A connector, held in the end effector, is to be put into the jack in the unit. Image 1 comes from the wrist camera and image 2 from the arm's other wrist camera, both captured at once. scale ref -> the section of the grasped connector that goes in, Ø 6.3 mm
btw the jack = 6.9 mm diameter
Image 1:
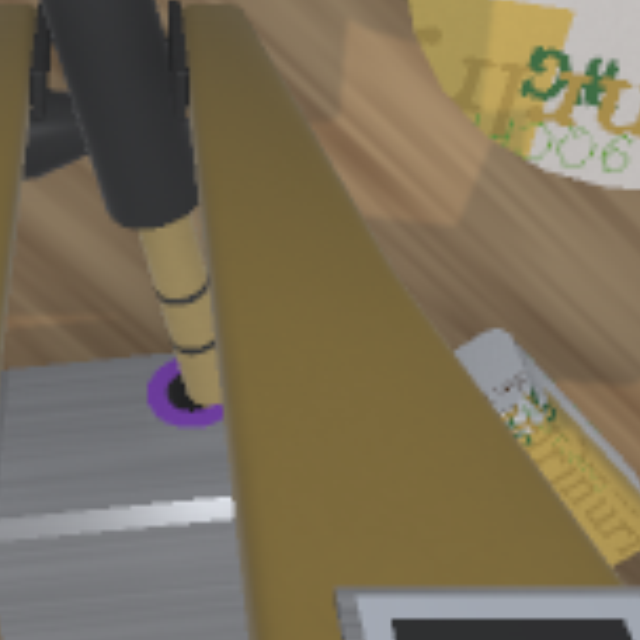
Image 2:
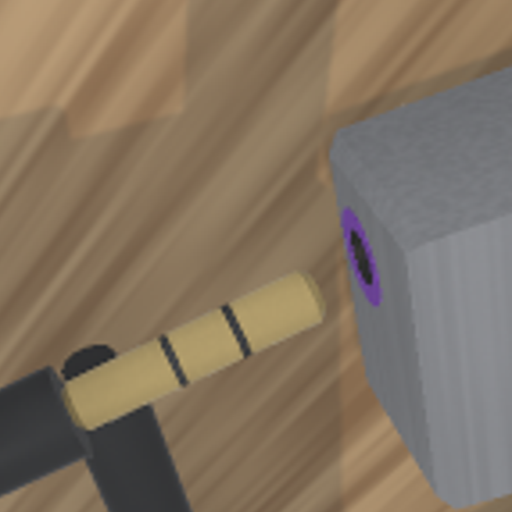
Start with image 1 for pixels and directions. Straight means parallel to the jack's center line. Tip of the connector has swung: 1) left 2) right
2

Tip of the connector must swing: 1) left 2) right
1

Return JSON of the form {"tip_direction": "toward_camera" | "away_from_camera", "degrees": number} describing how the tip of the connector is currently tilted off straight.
{"tip_direction": "away_from_camera", "degrees": 2.1}

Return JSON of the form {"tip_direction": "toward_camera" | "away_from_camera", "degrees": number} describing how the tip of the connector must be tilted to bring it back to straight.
{"tip_direction": "toward_camera", "degrees": 2.1}

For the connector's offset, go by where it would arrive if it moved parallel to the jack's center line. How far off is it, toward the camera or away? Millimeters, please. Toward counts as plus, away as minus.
+7.4 mm

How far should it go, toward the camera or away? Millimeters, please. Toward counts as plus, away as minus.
-7.4 mm
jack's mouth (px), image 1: (193, 390)
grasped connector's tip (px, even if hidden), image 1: (213, 389)
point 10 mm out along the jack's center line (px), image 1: (184, 327)
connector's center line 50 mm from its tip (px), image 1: (111, 45)
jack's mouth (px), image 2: (361, 257)
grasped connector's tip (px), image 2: (317, 292)
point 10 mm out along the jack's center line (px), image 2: (275, 287)
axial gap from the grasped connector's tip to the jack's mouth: 6.9 mm
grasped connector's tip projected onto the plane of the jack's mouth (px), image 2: (381, 270)
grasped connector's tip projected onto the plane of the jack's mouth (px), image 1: (219, 434)

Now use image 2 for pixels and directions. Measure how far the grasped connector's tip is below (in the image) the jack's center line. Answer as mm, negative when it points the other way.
2.1

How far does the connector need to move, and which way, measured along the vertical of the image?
2.1 mm toward the top
